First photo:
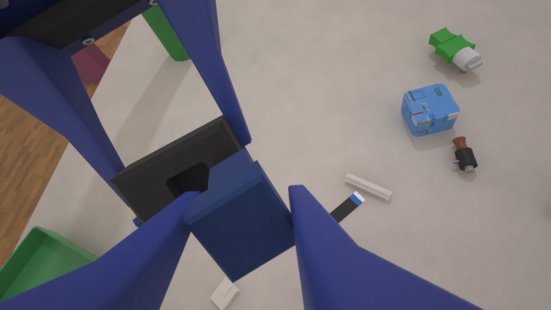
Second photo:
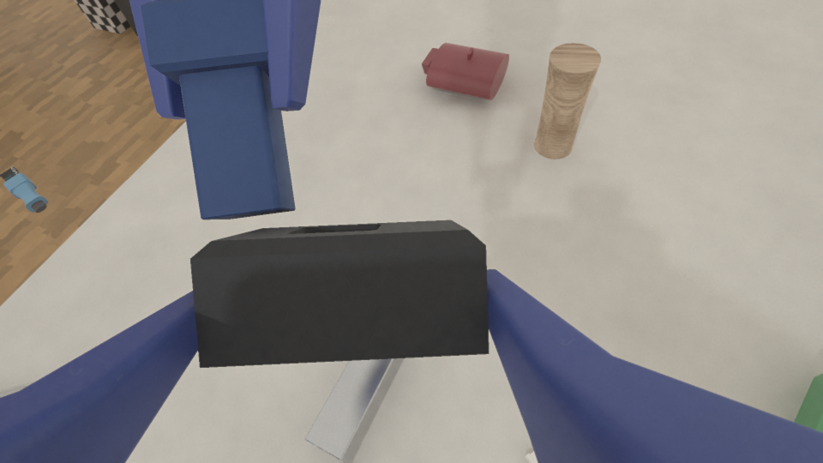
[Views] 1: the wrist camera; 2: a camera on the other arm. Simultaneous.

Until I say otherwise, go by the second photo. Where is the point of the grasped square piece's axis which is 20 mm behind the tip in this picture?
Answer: (236, 109)

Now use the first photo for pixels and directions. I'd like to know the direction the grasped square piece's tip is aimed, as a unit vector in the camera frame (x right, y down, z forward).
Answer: [-0.17, -0.28, 0.94]

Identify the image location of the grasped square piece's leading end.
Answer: (237, 175)

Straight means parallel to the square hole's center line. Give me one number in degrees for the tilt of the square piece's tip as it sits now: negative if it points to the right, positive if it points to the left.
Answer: +6°

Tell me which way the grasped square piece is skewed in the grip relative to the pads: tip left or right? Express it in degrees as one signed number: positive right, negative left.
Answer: -9

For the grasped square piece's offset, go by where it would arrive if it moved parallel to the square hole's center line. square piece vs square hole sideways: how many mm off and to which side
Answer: 12 mm, right

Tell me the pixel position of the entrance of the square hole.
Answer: (195, 189)

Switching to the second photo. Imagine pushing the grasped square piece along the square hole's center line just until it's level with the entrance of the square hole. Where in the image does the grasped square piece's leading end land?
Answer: (253, 231)

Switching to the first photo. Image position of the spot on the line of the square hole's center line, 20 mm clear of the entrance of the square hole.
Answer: (182, 217)

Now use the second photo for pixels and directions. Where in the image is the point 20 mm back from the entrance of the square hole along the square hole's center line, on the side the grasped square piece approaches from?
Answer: (331, 120)

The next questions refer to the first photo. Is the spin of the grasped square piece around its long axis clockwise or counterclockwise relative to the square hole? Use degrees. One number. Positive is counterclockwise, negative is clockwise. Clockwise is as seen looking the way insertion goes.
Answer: 2

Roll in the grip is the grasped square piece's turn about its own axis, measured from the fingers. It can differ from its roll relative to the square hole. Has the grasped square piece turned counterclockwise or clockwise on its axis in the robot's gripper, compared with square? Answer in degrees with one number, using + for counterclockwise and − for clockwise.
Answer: 26

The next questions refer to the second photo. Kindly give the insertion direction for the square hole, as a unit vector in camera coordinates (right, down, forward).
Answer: [0.04, 1.00, 0.09]

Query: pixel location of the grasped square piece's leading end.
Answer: (252, 214)

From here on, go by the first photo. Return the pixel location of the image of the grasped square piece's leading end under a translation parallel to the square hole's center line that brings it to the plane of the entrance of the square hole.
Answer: (238, 171)

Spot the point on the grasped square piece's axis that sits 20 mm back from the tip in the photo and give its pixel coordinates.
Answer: (241, 200)

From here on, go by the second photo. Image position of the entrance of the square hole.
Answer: (337, 228)

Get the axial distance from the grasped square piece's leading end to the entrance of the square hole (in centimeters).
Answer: 0.3

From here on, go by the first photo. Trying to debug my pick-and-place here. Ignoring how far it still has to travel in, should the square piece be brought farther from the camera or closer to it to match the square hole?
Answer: Farther

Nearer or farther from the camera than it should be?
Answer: nearer
